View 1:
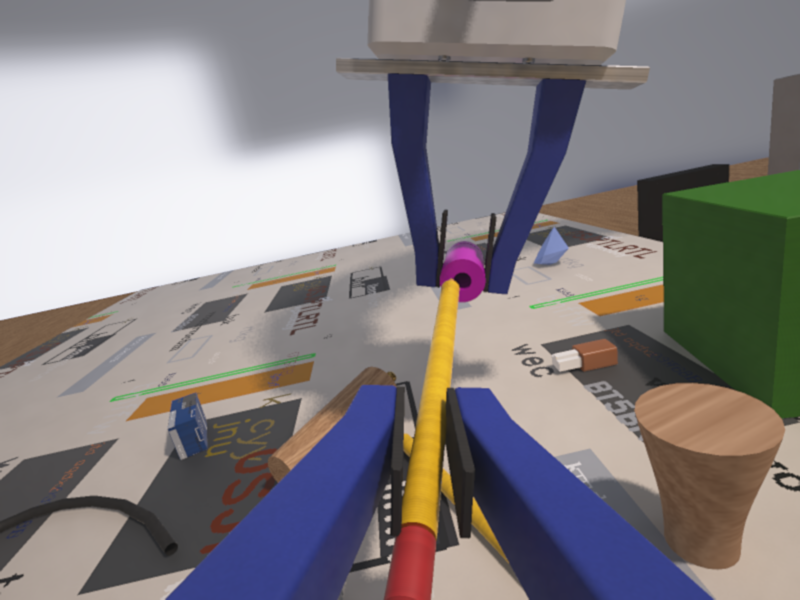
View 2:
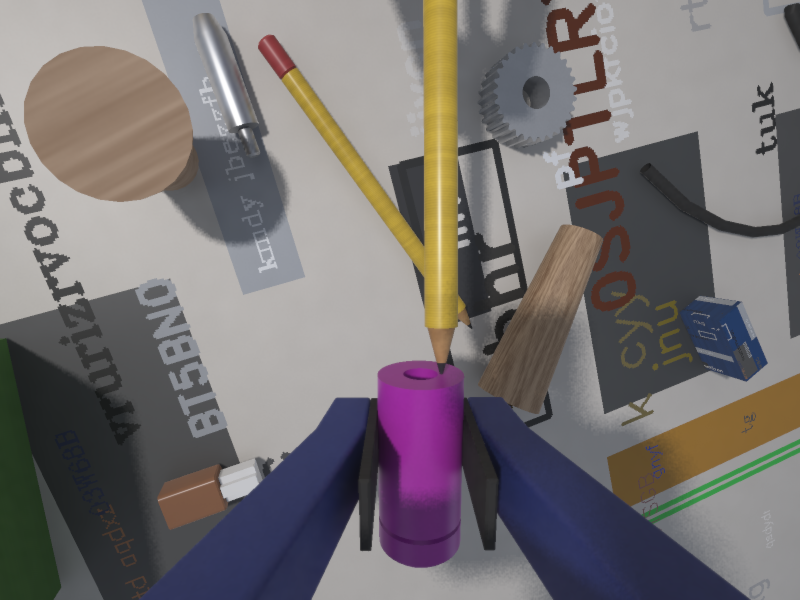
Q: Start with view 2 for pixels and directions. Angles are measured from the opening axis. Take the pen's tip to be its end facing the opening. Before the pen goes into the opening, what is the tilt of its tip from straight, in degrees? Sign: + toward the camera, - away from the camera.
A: +7°
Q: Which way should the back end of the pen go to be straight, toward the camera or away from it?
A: Toward the camera, by 7°.
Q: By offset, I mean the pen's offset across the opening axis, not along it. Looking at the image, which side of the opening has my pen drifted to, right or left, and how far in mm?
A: Right, 5.1 mm
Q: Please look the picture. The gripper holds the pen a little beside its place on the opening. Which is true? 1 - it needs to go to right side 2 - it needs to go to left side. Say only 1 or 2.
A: 2
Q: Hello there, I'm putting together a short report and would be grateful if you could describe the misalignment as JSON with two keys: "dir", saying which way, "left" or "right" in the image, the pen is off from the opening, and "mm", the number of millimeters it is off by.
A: {"dir": "right", "mm": 5.1}
